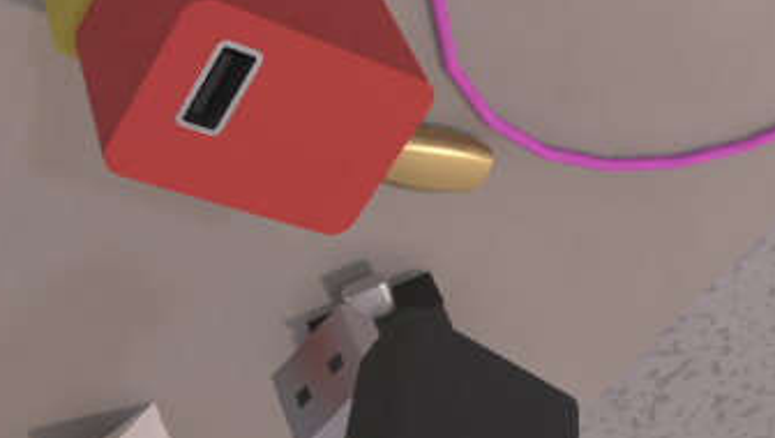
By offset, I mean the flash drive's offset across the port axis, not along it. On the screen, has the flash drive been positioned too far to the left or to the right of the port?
It has been positioned too far to the right.

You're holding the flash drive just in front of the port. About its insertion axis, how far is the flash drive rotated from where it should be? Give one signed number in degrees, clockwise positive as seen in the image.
+8°

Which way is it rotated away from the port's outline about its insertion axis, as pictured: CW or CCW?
CW

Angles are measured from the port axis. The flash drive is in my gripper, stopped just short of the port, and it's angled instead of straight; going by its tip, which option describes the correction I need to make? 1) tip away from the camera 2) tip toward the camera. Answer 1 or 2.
1

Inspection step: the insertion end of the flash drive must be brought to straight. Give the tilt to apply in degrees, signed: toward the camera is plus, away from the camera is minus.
-6°
